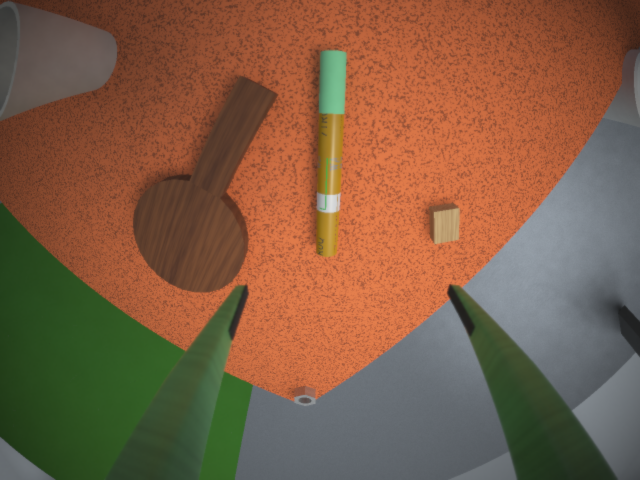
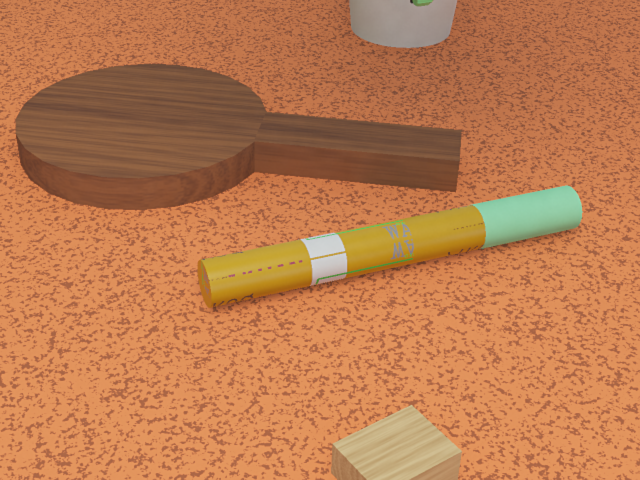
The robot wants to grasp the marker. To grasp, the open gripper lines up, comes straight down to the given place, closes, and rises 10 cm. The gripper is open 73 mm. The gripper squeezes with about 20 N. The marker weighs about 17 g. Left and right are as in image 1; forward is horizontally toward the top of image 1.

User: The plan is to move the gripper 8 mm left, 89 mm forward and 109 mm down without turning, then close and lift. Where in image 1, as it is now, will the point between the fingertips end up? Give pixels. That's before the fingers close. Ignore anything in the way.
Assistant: (327, 61)

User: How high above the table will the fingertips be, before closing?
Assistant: 5 mm

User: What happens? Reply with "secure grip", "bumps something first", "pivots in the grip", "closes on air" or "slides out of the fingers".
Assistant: secure grip
